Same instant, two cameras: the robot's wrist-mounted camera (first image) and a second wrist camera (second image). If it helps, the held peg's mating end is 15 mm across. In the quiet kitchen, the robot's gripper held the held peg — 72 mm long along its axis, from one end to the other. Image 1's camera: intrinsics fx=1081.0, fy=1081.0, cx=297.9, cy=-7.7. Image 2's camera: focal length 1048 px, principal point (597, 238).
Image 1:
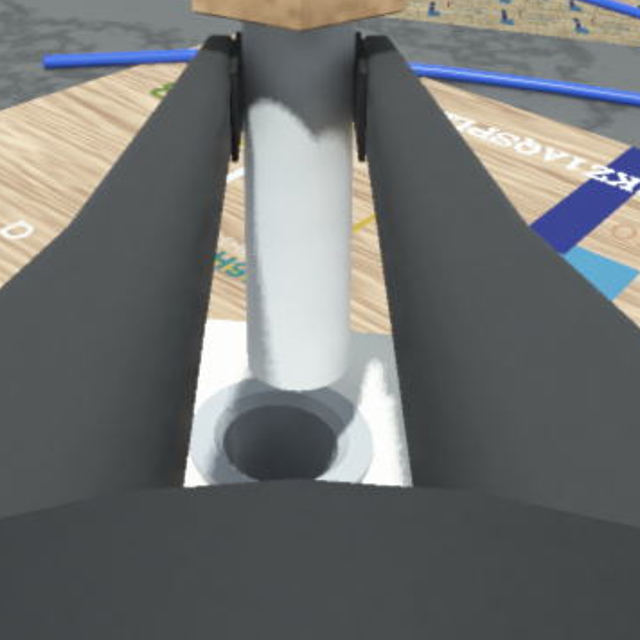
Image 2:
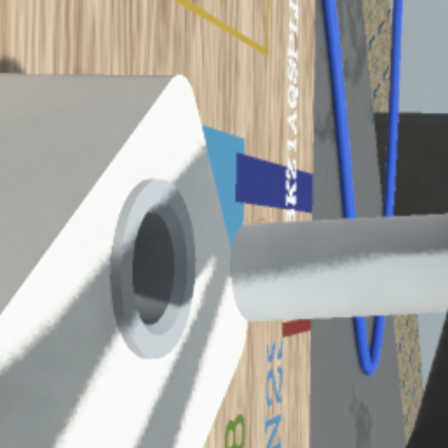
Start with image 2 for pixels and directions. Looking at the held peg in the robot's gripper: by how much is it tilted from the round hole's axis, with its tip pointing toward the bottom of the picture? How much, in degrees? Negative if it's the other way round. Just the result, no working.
3
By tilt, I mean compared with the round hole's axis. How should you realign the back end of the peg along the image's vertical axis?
Tilt it down
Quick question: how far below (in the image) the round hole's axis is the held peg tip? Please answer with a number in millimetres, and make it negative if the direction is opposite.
0.4
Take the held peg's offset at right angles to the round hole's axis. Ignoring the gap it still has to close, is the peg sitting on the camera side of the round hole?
No
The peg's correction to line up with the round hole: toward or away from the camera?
Toward
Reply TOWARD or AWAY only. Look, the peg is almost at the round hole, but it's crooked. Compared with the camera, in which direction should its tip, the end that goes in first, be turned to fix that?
TOWARD
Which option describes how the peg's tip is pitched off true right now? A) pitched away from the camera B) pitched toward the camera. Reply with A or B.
A
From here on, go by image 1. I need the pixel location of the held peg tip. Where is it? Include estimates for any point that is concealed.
(298, 357)
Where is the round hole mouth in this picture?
(281, 434)
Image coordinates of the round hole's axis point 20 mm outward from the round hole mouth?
(290, 318)
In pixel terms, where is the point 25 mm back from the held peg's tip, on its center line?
(298, 203)
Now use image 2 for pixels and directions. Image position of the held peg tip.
(249, 272)
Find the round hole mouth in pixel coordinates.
(161, 268)
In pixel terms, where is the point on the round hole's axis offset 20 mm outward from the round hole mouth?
(293, 270)
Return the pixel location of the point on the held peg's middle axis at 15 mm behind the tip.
(345, 267)
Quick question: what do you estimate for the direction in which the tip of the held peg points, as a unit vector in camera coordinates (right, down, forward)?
[-1.00, 0.05, 0.04]
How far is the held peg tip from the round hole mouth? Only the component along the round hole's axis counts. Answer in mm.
12.7 mm
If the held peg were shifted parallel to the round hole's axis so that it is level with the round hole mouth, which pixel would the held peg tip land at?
(166, 271)
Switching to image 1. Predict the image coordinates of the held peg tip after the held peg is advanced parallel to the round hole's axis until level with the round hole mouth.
(292, 429)
